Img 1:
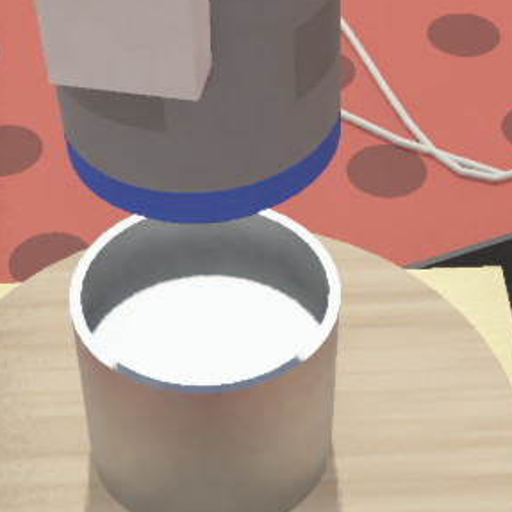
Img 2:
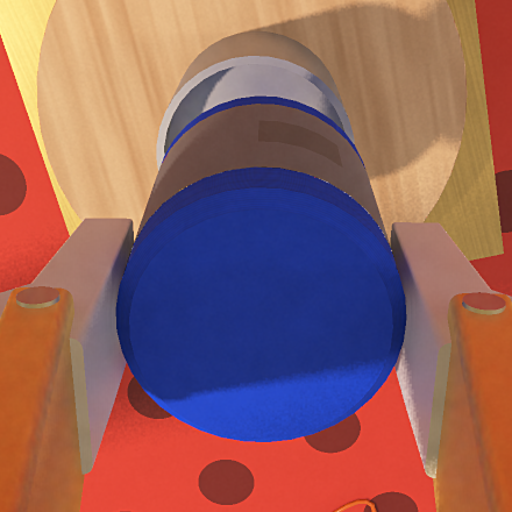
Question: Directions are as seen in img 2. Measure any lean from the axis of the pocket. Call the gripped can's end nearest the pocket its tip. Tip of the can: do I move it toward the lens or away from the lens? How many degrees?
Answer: Away from the lens, 3°
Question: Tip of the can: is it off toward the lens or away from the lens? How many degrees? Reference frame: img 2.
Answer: Toward the lens, 3°
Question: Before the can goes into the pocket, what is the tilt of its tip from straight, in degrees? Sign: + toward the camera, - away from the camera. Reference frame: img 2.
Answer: +3°
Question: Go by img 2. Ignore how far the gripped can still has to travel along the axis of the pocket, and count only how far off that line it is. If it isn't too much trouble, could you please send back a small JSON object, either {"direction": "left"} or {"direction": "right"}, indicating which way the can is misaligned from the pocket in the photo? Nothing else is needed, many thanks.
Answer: {"direction": "right"}
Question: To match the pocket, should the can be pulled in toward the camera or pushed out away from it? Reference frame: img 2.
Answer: Pushed out
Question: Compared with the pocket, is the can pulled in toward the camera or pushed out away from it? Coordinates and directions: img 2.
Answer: Pulled in
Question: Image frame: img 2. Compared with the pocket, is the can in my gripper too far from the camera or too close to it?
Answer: It's too close to the camera.
